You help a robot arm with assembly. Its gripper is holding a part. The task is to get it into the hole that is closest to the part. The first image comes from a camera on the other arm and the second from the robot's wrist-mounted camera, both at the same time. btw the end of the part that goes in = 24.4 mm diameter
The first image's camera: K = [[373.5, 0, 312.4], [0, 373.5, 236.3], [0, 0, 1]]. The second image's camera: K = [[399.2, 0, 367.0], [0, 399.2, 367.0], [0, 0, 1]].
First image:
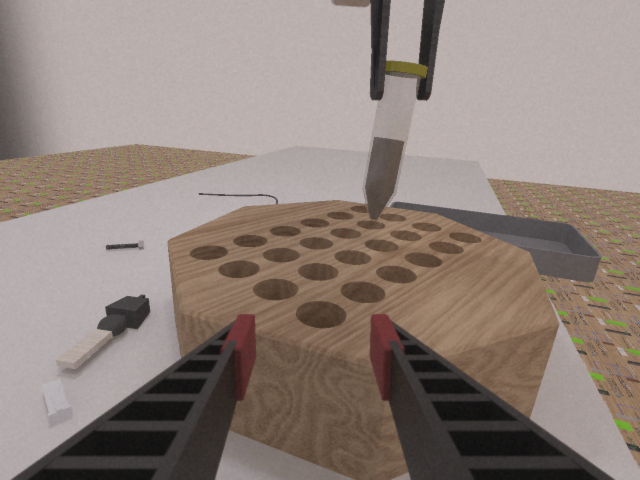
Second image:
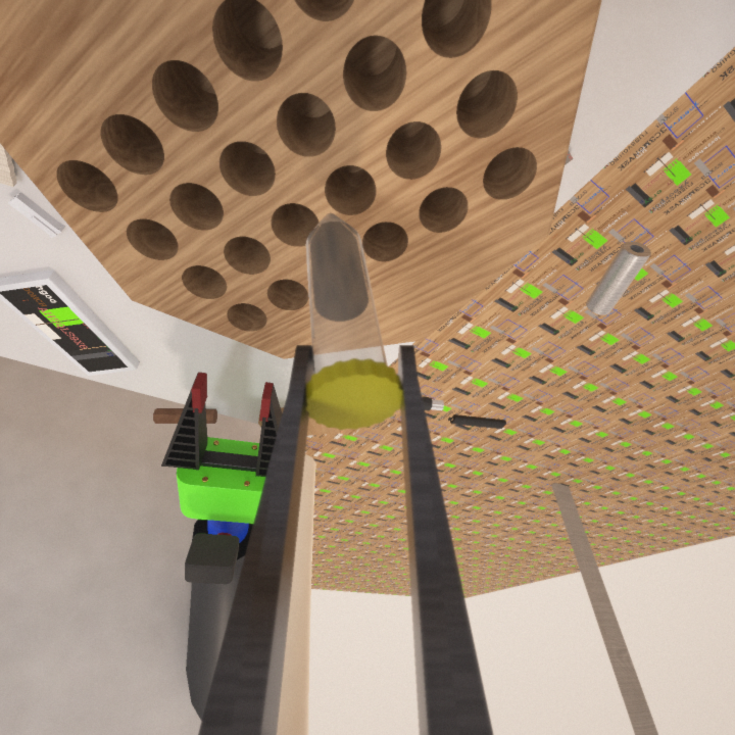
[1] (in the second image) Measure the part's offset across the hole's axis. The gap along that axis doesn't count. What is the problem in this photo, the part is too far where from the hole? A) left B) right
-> A
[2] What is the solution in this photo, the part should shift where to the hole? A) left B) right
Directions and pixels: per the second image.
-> B
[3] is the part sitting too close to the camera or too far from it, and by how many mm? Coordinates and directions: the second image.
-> too far from the camera, 2.4 mm
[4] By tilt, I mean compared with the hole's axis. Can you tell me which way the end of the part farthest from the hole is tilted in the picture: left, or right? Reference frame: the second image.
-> Right
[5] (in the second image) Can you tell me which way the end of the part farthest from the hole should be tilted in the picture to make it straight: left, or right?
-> Left
